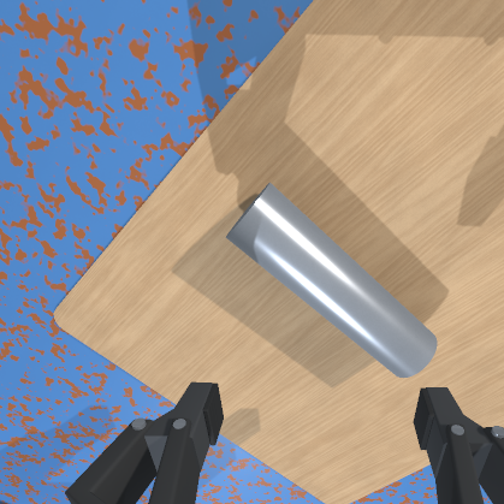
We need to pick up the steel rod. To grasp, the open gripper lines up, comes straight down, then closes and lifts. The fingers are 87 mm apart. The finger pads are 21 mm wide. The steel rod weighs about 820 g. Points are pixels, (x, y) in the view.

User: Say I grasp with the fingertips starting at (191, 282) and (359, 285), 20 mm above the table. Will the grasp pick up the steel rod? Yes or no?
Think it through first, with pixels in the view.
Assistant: Way in: a finger hits the steel rod at (361, 315).
Answer: No
